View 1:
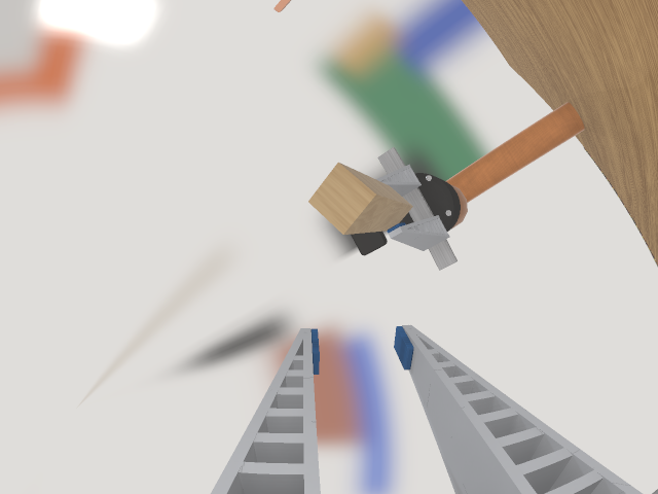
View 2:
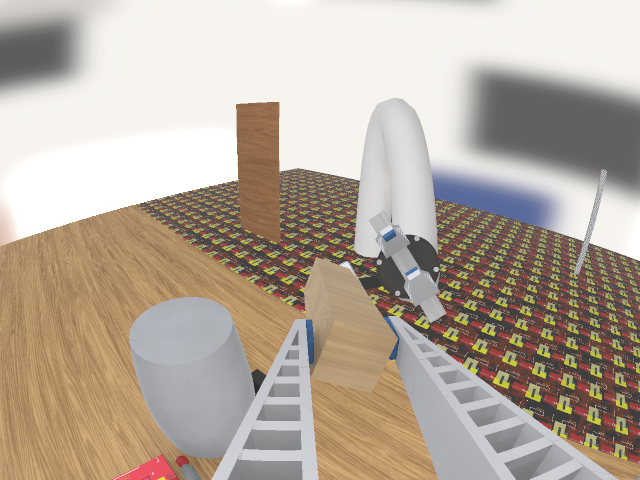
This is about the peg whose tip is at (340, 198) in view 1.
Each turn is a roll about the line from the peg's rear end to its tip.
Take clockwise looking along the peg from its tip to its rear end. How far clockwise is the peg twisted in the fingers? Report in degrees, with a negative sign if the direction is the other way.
-20
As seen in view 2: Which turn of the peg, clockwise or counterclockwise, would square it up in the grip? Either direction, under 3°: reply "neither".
Counterclockwise
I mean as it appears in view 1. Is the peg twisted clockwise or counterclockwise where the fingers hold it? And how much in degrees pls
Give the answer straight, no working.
20° counterclockwise
